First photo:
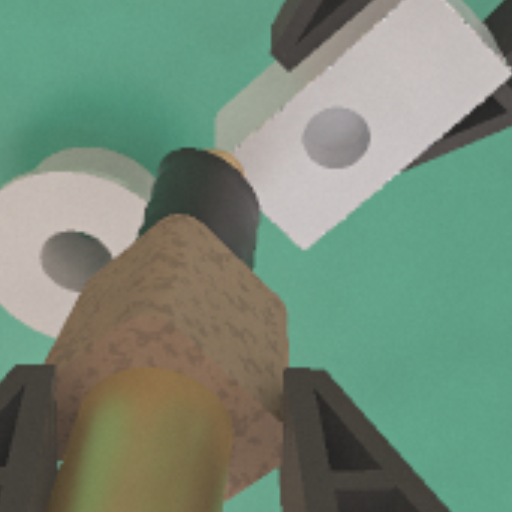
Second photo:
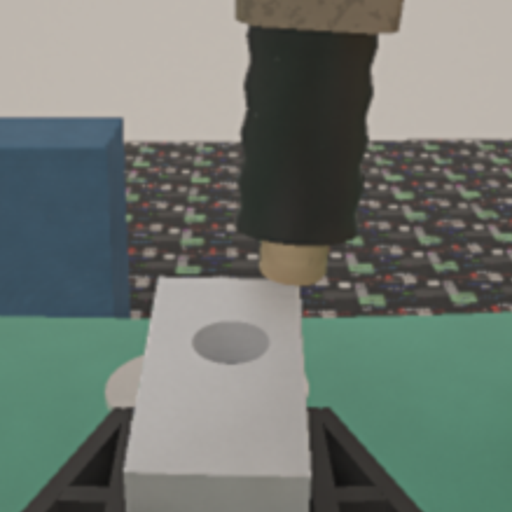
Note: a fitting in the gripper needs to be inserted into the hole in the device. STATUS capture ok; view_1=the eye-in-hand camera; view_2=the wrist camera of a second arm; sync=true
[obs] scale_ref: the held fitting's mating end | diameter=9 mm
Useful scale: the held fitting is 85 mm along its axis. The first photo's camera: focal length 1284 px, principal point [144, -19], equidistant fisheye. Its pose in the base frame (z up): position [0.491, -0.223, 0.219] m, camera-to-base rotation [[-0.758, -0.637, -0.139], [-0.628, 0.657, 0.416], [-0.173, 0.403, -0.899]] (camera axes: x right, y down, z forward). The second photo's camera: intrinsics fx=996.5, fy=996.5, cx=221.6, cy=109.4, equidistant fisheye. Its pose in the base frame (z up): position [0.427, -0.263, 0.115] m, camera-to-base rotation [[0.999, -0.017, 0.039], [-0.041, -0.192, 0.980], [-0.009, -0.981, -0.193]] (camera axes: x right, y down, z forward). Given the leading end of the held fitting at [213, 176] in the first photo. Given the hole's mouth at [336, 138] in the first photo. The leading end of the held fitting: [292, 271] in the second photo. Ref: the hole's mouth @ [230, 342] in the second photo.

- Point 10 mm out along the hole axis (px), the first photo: [342, 168]
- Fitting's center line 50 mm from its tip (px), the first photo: [167, 375]
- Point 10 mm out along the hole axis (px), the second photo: [231, 270]
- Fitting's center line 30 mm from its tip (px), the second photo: [311, 55]
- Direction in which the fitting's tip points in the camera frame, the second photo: [-0.05, 0.95, 0.30]
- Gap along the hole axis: 1 mm
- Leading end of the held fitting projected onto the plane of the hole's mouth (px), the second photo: [292, 275]
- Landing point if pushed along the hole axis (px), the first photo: [213, 174]
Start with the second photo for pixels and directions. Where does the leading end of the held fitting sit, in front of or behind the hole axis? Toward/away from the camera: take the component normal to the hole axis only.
Behind
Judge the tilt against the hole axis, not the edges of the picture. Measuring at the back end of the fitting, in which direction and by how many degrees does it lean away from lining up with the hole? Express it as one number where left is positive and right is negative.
-3°
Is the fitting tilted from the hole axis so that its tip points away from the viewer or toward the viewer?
Toward
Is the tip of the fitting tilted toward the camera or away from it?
toward
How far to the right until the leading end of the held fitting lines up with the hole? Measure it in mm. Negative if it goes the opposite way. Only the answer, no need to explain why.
-8
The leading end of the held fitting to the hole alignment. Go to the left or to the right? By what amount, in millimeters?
Left, 8 mm
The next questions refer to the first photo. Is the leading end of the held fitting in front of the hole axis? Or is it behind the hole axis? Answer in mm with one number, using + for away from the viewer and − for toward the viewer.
4
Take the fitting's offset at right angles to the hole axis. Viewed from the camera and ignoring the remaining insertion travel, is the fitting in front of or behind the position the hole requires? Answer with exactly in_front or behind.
behind
